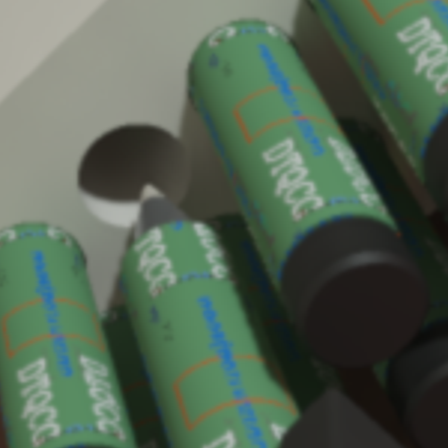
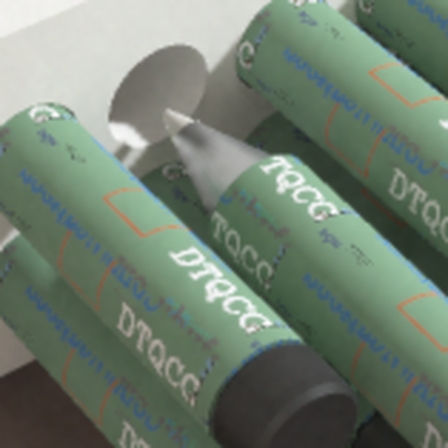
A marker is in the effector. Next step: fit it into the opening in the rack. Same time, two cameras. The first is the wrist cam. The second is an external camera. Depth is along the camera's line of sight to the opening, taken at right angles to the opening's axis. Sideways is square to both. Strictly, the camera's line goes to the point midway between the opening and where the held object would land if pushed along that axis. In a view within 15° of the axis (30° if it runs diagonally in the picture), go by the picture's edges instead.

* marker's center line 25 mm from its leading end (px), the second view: [259, 205]
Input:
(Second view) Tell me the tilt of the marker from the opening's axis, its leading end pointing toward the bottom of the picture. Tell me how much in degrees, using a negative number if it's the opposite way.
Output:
-1
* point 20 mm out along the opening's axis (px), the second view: [233, 165]
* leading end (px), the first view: [148, 190]
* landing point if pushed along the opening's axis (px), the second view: [159, 108]
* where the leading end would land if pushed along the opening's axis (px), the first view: [146, 185]
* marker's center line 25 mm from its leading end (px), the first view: [178, 273]
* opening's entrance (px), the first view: [134, 176]
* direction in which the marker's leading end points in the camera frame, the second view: [-0.51, -0.51, 0.69]
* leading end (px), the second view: [166, 114]
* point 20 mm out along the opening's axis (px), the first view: [156, 238]
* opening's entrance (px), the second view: [158, 96]
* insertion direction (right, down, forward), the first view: [-0.25, -0.65, 0.72]
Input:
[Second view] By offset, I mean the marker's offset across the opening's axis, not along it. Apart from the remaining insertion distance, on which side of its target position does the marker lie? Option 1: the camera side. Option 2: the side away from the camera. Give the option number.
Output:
2
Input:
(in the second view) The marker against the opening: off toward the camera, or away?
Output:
away
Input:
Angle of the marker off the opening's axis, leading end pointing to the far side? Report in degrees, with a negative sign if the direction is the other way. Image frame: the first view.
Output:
-1
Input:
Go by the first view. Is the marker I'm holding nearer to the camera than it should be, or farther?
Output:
It's farther than it should be.
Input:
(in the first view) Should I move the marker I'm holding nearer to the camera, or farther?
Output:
I should move it nearer.
